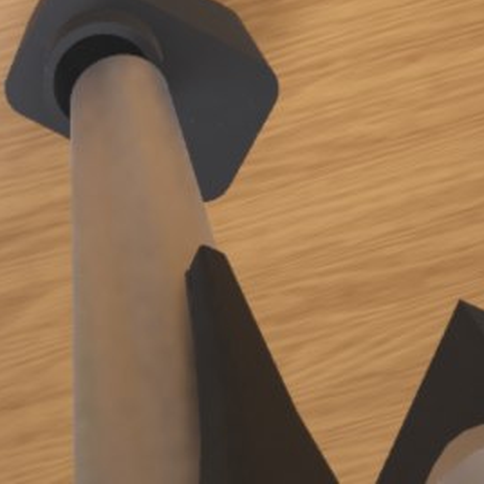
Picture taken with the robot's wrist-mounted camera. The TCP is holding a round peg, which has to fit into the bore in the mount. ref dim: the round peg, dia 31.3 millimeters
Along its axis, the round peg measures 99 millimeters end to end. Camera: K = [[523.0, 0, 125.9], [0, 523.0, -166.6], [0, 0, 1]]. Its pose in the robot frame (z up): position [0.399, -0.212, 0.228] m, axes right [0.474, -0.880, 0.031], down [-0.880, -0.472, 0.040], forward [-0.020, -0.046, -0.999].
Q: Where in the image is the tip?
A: [120, 101]
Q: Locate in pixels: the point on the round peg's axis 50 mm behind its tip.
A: [142, 247]
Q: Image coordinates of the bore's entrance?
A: [103, 83]
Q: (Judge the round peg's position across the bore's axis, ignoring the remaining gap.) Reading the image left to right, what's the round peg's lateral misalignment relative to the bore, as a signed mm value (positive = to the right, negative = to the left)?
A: +5 mm
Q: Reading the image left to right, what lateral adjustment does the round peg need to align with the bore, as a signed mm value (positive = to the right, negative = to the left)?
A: -5 mm
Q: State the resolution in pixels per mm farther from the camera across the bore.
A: 3.0
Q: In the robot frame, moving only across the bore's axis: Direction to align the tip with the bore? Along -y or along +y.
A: +y
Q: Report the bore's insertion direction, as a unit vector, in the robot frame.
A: [0.00, 0.00, -1.00]
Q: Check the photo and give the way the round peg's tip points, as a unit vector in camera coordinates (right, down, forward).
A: [-0.11, -0.14, 0.98]
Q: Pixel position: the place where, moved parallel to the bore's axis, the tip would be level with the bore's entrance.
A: [120, 94]
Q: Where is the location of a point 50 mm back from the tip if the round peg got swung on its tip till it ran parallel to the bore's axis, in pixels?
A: [124, 226]
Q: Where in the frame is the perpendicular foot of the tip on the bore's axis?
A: [103, 89]
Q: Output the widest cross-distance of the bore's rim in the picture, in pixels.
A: 101 px
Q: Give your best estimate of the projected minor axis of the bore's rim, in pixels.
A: 97 px
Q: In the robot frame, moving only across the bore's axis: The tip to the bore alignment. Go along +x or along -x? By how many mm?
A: +x, 1 mm
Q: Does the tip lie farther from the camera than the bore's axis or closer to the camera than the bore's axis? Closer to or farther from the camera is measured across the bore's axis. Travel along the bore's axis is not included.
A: Farther
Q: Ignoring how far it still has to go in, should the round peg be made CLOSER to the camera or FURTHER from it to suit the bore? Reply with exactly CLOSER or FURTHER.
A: CLOSER
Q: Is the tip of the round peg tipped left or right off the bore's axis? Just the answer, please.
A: Left
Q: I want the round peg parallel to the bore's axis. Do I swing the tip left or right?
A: Right
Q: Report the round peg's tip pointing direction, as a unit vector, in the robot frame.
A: [0.05, 0.12, -0.99]
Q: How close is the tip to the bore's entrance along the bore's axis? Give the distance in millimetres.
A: 4 mm
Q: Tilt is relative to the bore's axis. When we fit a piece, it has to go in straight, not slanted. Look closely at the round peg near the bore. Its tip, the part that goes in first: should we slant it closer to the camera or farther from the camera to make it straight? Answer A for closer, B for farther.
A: B
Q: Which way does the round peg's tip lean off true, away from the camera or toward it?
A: Toward
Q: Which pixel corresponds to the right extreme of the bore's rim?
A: [153, 82]
